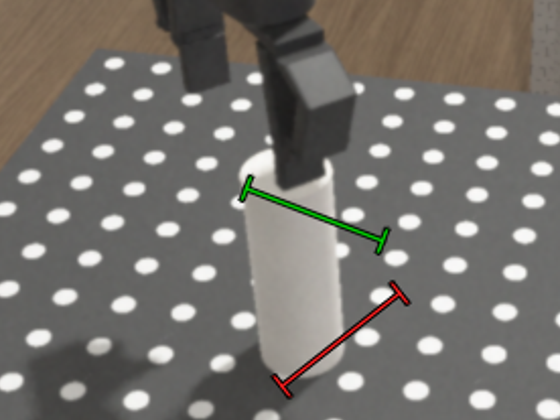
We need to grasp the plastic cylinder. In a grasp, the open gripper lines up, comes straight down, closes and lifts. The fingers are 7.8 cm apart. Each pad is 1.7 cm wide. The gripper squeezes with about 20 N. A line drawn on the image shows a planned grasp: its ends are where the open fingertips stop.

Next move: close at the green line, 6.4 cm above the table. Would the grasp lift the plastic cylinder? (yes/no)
no
